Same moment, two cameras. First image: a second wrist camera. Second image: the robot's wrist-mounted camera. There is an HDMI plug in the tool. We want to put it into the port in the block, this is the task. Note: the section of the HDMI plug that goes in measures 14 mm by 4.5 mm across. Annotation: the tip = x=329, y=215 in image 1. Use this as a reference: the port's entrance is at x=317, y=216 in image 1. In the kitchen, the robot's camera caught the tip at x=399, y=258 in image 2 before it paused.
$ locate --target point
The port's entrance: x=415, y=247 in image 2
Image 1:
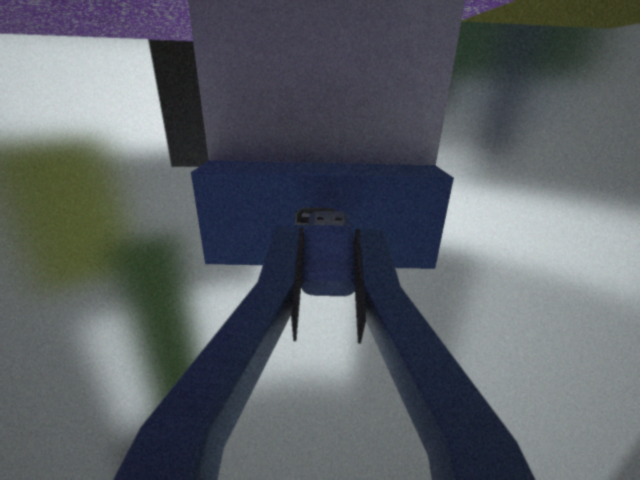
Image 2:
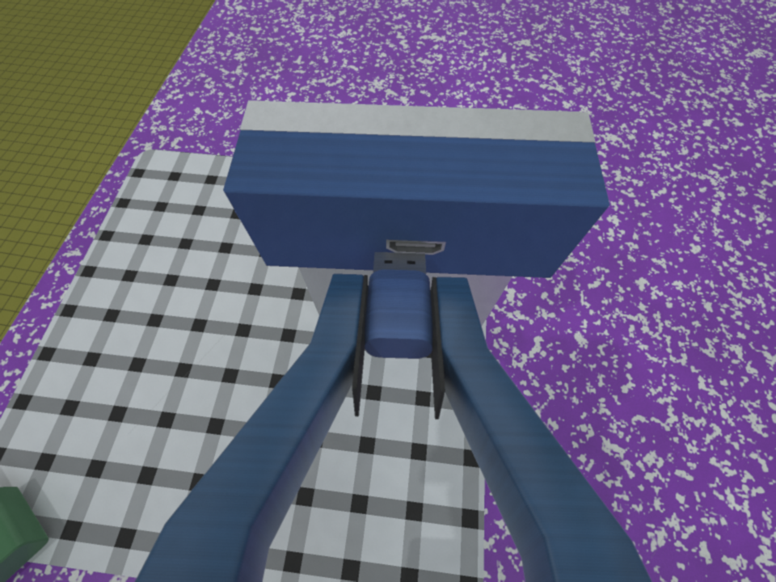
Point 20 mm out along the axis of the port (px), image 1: x=316, y=240
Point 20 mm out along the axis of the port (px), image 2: x=413, y=313
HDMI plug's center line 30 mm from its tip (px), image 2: x=398, y=343
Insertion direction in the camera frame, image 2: [0.05, -0.90, 0.43]
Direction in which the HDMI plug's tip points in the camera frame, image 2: [0.03, -0.71, 0.71]
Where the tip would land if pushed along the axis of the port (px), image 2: x=400, y=249
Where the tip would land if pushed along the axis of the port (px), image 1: x=329, y=212

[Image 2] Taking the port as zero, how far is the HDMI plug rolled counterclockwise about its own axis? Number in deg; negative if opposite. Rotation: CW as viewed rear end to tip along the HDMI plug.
0

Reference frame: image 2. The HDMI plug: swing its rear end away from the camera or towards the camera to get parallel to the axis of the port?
Away

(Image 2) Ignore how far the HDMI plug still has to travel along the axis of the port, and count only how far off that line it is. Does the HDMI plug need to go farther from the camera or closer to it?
Closer to the camera, by 1.4 mm.

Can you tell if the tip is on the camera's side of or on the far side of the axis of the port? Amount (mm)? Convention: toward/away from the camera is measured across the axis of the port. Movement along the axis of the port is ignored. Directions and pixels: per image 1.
Camera's side, 1.4 mm
